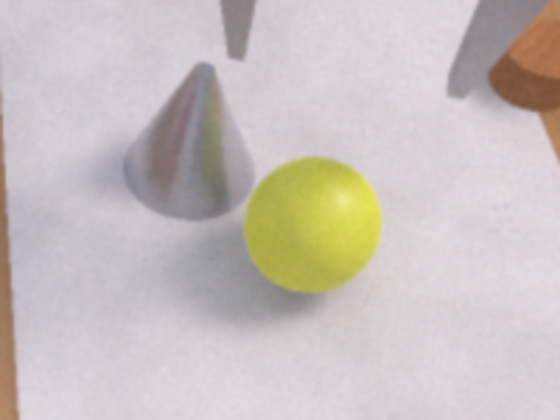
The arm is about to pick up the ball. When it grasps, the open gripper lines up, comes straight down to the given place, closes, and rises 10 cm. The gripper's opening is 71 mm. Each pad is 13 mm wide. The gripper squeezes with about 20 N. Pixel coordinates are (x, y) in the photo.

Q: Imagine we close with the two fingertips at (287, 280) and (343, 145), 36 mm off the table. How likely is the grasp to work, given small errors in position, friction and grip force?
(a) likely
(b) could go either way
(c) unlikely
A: b
